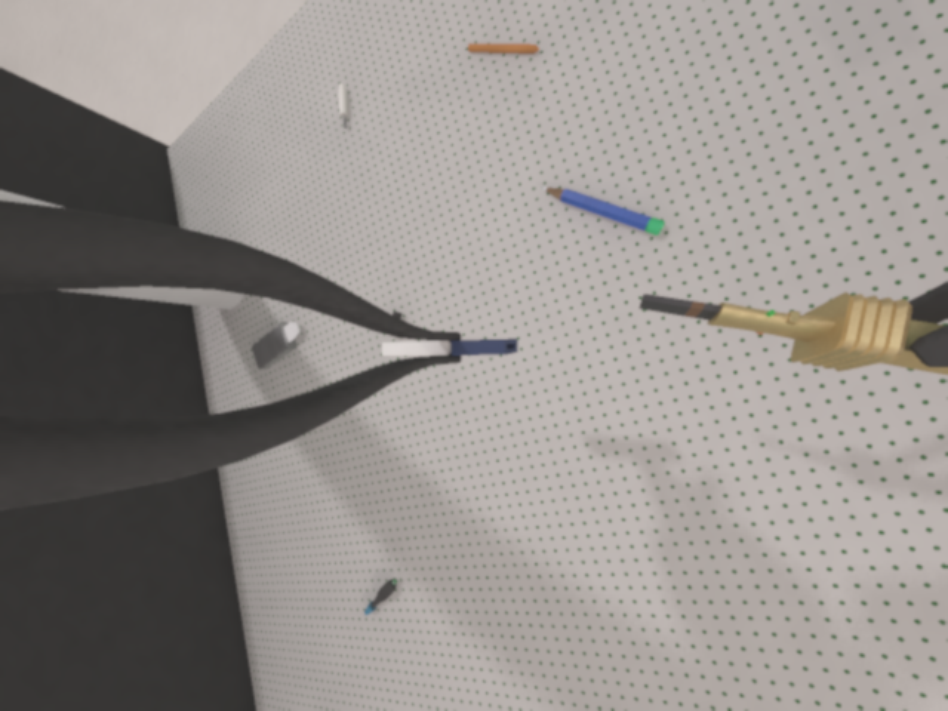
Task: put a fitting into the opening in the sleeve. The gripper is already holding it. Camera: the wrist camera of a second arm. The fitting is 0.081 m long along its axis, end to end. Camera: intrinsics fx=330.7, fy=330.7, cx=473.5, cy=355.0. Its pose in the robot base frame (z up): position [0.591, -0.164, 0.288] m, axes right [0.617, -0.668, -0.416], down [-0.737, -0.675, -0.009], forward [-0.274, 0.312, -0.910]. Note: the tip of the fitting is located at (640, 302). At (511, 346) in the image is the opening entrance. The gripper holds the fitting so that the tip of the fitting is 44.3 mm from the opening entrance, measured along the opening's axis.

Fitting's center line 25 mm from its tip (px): (733, 317)
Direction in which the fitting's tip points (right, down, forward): [-0.89, -0.24, 0.39]
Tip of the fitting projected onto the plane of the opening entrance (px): (509, 310)
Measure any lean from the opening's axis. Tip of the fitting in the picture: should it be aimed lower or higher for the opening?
lower
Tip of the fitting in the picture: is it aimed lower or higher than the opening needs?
higher
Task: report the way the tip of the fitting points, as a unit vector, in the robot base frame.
[-0.48, 0.88, 0.01]
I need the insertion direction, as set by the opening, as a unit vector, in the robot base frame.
[-0.68, 0.73, 0.03]
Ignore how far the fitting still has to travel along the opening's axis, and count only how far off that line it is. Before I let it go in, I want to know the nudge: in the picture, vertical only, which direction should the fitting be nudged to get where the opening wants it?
Down
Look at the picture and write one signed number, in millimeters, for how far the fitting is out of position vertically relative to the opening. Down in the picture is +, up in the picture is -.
-13.7 mm
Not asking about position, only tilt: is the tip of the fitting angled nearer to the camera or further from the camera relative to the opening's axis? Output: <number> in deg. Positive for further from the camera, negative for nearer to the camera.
+2.2
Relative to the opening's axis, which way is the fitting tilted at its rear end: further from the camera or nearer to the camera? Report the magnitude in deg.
Nearer, 2.2°
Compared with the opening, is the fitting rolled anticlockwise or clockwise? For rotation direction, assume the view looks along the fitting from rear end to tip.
Clockwise
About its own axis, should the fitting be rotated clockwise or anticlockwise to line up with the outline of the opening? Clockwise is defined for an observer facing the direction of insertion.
Anticlockwise
